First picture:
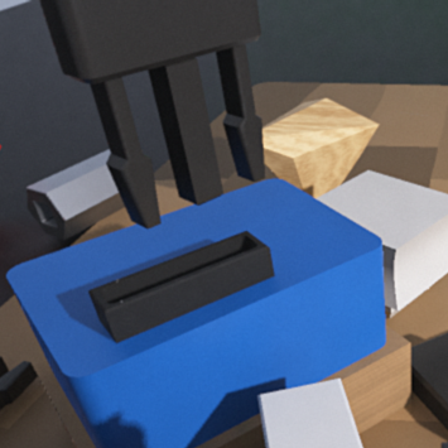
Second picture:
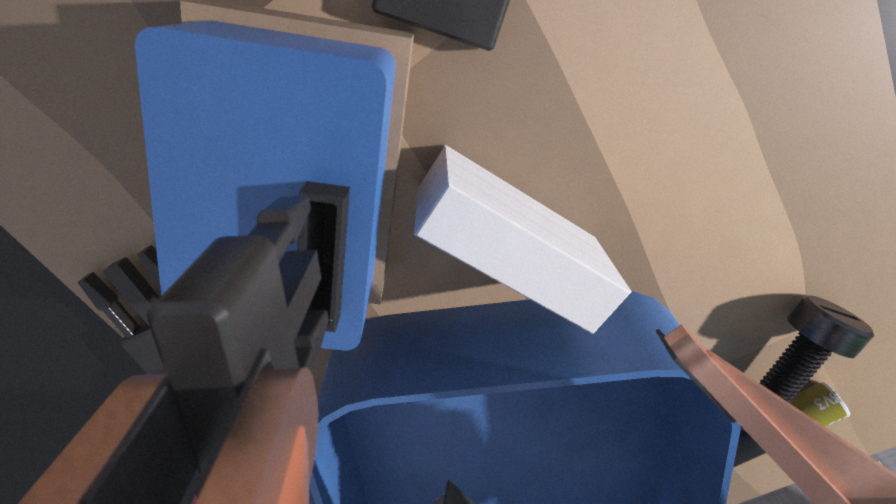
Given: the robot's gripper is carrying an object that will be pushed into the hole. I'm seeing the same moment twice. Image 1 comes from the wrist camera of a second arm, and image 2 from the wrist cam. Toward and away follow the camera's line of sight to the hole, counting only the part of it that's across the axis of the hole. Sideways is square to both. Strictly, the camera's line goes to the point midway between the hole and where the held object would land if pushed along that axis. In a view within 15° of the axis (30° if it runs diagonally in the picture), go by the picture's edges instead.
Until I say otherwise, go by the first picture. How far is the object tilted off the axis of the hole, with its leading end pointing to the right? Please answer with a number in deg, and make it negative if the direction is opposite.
-0.7

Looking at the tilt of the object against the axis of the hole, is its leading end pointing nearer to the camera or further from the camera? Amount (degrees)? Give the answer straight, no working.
Nearer, 0.8°

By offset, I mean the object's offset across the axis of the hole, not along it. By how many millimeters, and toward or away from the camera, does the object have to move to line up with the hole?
2.9 mm toward the camera.

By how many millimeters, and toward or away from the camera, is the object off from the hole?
2.9 mm away from the camera.

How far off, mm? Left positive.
-6.8 mm

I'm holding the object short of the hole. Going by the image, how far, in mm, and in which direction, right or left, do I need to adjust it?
6.8 mm, left

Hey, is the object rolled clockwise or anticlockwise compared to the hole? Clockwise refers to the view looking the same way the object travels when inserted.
Anticlockwise

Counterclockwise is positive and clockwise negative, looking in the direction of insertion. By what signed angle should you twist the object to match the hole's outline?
-10.9°
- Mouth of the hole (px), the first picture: (181, 266)
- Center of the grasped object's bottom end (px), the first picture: (201, 197)
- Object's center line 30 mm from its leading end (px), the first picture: (163, 24)
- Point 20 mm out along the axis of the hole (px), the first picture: (155, 170)
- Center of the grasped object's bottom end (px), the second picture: (304, 263)
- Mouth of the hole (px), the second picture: (318, 267)
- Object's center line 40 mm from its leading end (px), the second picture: (230, 407)
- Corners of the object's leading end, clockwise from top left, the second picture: (276, 196), (308, 195), (328, 322), (300, 323)
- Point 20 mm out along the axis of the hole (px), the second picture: (297, 318)
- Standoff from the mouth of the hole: 12.0 mm
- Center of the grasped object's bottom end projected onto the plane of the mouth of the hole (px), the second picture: (316, 237)
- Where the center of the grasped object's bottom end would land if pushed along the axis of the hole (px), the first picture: (214, 252)

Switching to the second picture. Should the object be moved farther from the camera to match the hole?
Yes
